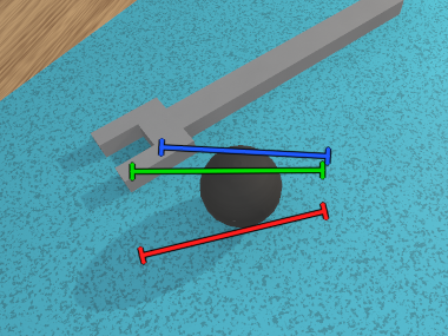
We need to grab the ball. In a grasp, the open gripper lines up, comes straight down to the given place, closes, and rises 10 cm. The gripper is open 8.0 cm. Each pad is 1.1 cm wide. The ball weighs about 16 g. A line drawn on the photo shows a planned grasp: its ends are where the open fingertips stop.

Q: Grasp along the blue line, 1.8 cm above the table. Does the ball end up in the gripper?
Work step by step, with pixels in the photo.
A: Open fingertips: [161, 147] and [327, 156]
Way in: clear.
The fingers overlap it by 1.2 cm from their tips.
They meet a corner or a slope.
That's too steep for friction to hold.
Answer: No
